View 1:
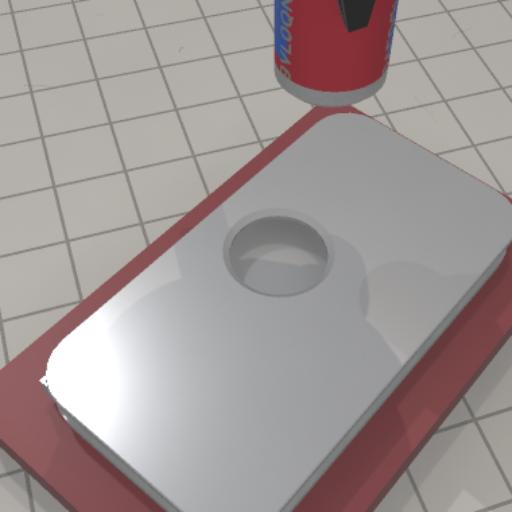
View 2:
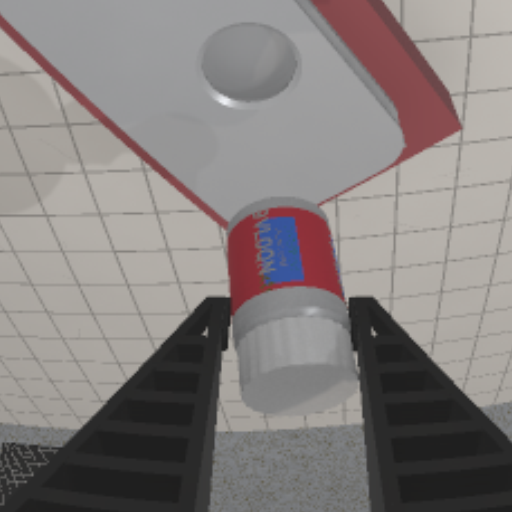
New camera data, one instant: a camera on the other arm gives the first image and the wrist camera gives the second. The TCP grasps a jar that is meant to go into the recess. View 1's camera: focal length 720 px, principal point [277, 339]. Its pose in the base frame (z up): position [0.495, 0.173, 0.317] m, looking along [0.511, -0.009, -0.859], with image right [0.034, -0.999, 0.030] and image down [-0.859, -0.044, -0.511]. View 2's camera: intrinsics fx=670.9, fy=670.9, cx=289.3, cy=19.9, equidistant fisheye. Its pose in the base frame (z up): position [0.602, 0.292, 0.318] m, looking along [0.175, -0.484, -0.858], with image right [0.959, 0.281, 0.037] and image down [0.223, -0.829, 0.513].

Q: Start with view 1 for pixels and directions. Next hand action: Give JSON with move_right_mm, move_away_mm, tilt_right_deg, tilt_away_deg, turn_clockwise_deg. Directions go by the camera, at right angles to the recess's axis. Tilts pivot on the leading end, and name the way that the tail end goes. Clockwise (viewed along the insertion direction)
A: {"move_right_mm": -9.9, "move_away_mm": -11.5, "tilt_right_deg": 2, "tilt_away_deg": -4, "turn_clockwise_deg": 0}
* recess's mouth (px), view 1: [278, 250]
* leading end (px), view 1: [329, 77]
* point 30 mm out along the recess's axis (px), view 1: [282, 182]
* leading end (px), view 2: [277, 226]
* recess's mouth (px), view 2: [248, 68]
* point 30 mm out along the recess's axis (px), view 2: [247, 128]
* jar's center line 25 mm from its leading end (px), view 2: [287, 301]
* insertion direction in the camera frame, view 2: [-0.04, -0.51, 0.86]
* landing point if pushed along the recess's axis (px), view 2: [273, 100]
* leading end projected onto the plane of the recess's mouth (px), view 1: [313, 224]

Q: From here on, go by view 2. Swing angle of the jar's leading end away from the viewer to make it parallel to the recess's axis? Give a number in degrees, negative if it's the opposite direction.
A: 0

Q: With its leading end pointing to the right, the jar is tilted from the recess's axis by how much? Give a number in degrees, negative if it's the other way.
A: -4

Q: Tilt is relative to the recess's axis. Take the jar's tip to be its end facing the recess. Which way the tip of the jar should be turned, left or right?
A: It should be turned to the right.
